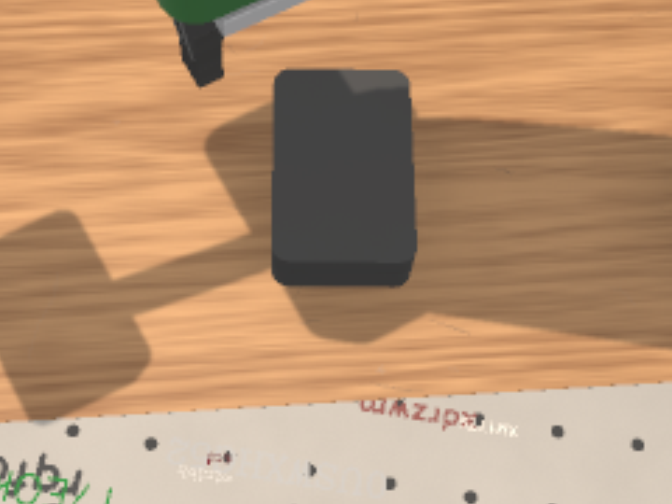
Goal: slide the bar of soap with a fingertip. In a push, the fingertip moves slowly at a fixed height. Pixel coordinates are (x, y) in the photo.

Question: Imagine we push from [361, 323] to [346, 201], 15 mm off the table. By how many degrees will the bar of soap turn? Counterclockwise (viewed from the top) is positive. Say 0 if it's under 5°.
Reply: 0
